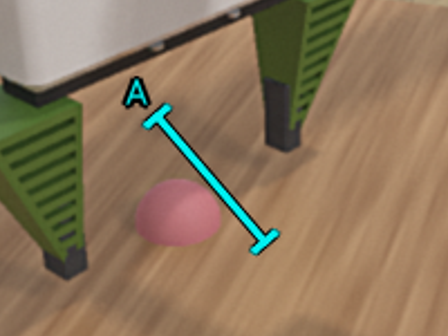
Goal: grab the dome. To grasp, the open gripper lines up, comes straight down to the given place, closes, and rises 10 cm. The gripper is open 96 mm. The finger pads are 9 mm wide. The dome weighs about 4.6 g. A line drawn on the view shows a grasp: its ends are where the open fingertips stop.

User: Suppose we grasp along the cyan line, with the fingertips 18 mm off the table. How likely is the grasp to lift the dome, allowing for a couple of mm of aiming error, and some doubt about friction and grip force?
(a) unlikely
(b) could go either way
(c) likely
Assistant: a
